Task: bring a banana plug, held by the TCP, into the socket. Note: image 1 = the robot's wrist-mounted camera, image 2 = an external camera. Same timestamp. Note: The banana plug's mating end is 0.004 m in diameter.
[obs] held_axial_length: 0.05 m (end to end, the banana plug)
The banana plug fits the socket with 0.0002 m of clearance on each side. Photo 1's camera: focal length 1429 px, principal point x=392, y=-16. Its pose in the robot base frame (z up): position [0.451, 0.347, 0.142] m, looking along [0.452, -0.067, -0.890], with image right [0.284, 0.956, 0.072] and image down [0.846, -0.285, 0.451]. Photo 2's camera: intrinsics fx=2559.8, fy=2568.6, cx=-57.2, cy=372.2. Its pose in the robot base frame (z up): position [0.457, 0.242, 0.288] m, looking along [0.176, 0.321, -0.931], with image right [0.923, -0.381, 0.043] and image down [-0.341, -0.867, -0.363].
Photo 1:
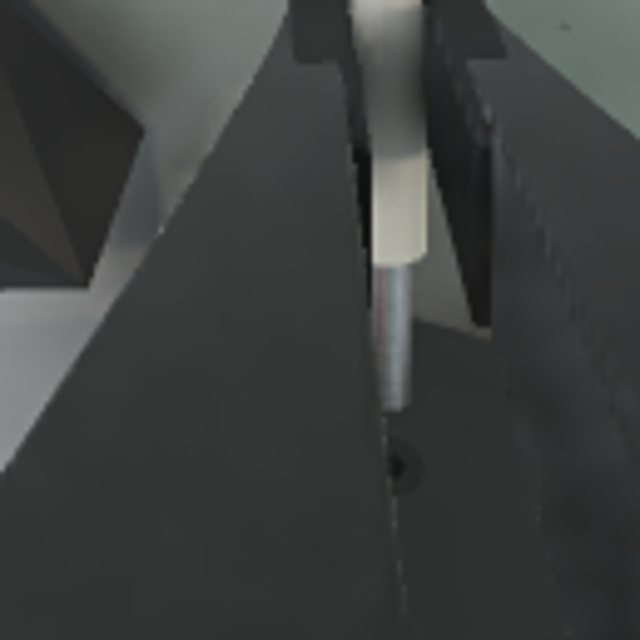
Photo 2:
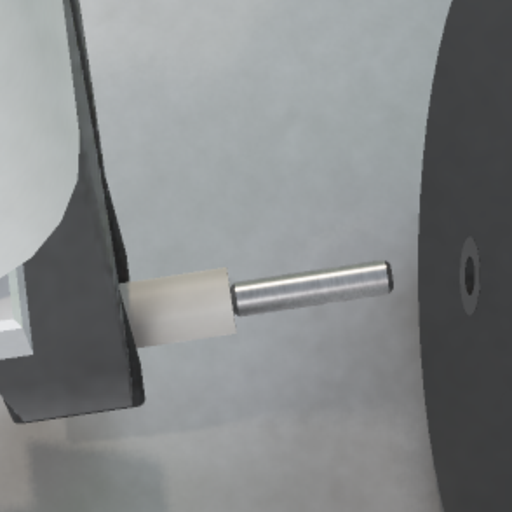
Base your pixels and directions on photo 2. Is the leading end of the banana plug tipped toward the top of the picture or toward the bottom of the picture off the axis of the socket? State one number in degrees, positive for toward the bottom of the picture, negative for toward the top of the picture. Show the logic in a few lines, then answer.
Leading end at x=391, y=276
20 mm back along its center line: x=214, y=303
If it were straight, that would be at x=214, y=277
The difference has a component of 25.9 px toward the bottom of the picture
At about 8.95 px/mm, that's 25.9 / 8.95 = 2.9 mm
Its back end leans asin(2.9 / 20) = 8° that way, so its leading end points toward the top of the picture
Answer: -8

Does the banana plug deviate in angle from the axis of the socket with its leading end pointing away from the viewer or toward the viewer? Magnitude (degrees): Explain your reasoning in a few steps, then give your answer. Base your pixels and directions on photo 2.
If it were straight, the banana plug would be seen about 77° from end-on
It's seen about 87° from end-on
Its back end leans 87 - 77 = 10° away from the viewer, so its leading end points toward the viewer
Answer: 10° toward
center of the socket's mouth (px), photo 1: x=384, y=466
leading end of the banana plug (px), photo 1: x=390, y=405
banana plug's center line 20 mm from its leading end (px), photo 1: x=389, y=231
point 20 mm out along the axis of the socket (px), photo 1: x=398, y=322
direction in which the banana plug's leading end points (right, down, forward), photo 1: [0.01, 0.97, 0.25]
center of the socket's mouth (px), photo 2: x=470, y=275
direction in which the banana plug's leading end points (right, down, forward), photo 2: [0.98, -0.15, -0.13]
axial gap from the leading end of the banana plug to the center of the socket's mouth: 8.9 mm
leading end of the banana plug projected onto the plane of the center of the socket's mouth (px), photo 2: x=470, y=275
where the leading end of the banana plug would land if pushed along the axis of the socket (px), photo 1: x=384, y=466
